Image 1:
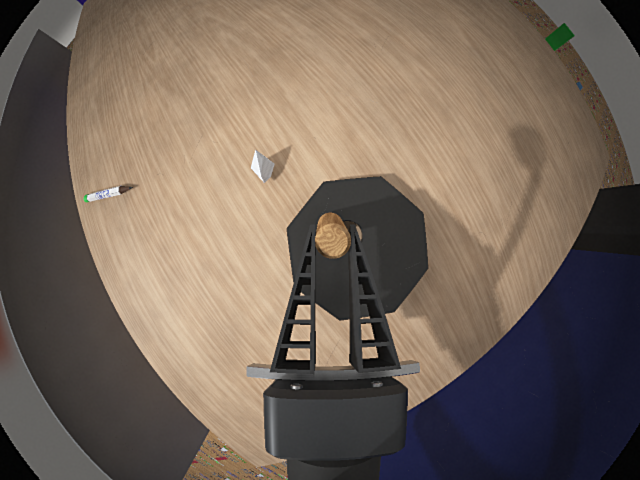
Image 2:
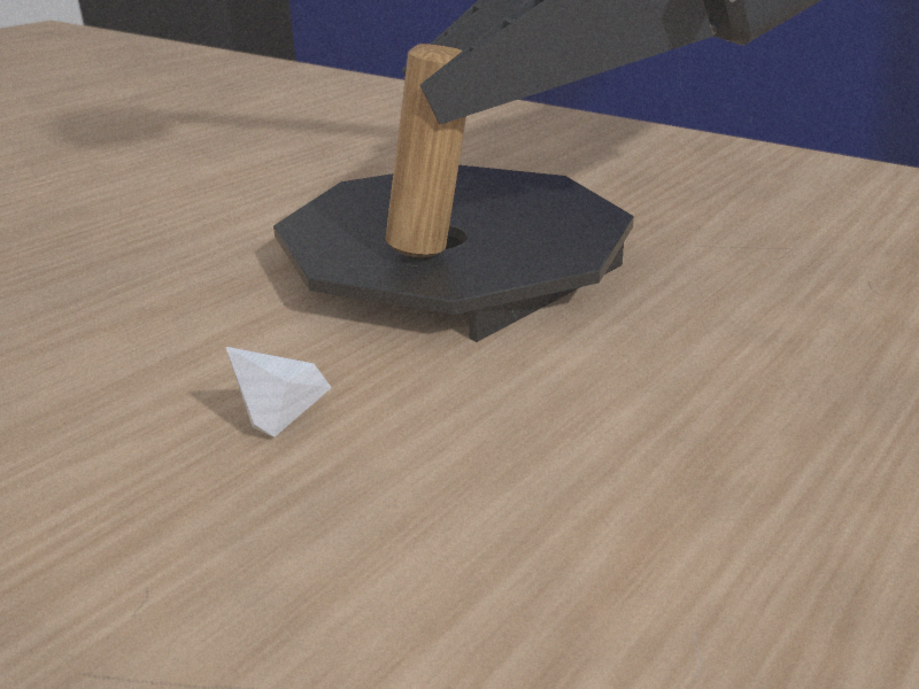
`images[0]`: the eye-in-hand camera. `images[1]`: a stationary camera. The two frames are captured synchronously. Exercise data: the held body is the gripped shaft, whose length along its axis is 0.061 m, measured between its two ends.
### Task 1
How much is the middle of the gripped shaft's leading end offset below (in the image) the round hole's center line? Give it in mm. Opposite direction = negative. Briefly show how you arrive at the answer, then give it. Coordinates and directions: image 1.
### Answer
Tip at [330, 224], round hole at [347, 235]
Gap along the axis ≈ 2.6 mm
Pushed straight in, it lands at [330, 224]
Its miss has a component of 11.0 px up in the image
Scale that way ≈ 1.26 px/mm
Offset = 11.0 / 1.26 = 8.7 mm
Answer: -8.7

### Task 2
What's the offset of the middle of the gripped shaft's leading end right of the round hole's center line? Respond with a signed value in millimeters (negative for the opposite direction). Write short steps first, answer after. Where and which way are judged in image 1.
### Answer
Tip at [330, 224], round hole at [347, 235]
Gap along the axis ≈ 2.6 mm
Pushed straight in, it lands at [330, 224]
Its miss has a component of 17.8 px left
Scale that way ≈ 1.26 px/mm
Offset = 17.8 / 1.26 = 14.1 mm
Answer: -14.1

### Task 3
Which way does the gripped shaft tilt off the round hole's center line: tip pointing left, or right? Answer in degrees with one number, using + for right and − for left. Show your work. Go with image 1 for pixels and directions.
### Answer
Tip at [330, 224]
50 mm back along its center line: [332, 237]
If it were straight, that would be at [333, 221]
The difference has a component of 1.0 px left
At about 1.77 px/mm, that's 1.0 / 1.77 = 0.6 mm
Its back end leans asin(0.6 / 50) = 1° that way, so its tip points right
Answer: 1

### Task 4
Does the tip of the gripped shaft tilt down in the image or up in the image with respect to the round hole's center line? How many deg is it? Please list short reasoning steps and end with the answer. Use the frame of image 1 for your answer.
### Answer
Tip at [330, 224]
50 mm back along its center line: [332, 237]
If it were straight, that would be at [333, 221]
The difference has a component of 16.1 px down in the image
At about 1.78 px/mm, that's 16.1 / 1.78 = 9.0 mm
Its back end leans asin(9.0 / 50) = 10° that way, so its tip points up in the image
Answer: 10° up
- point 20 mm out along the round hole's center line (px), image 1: [351, 236]
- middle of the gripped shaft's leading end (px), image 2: [414, 248]
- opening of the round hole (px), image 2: [430, 236]
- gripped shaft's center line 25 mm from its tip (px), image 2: [425, 171]
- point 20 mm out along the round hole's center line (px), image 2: [428, 178]
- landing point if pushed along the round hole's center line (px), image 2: [415, 255]

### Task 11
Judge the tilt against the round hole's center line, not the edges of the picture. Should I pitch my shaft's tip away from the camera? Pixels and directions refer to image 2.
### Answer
Yes.
